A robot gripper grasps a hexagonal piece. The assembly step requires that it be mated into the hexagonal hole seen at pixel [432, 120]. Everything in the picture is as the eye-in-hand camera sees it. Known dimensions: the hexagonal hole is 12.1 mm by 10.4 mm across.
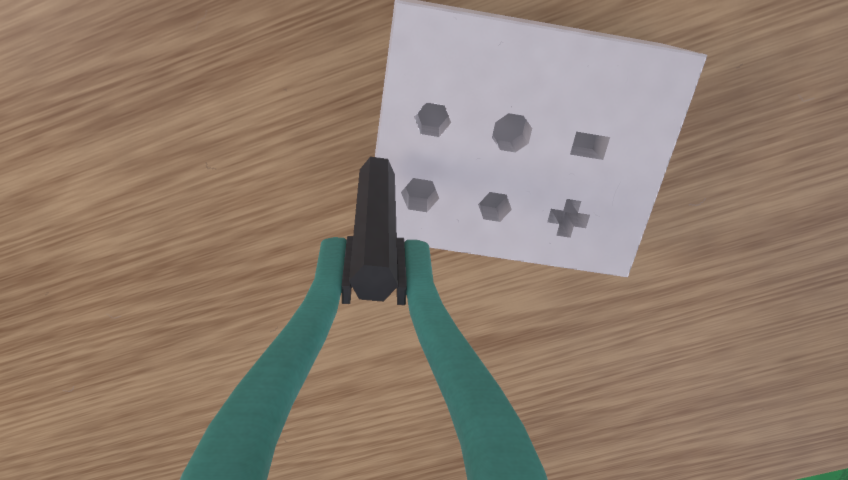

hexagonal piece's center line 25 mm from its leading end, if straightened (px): [369, 198]

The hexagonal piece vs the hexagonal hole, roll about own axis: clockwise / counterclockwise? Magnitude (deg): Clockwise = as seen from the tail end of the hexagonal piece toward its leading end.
0°
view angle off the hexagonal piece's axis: 25°

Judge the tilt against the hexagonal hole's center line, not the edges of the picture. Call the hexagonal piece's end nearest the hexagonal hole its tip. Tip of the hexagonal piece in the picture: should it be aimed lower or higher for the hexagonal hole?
lower

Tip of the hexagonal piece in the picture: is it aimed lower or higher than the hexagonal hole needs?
higher
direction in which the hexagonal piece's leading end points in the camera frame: [-0.06, -0.53, 0.85]
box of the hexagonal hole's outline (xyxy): [415, 102, 450, 136]

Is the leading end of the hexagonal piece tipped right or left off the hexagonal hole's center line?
left

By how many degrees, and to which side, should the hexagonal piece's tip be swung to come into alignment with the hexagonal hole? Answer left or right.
4 degrees, right
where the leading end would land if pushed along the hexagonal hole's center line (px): [379, 162]

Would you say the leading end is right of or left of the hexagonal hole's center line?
left
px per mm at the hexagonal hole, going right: 3.1

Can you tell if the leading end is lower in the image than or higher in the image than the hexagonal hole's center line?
lower

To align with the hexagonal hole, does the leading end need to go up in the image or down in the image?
up
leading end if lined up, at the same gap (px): [432, 127]
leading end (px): [377, 171]

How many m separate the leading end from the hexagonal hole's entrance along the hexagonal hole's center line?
Unclear when looking along the axis: probably 0.0060 to 0.0250 m. A side view would help.
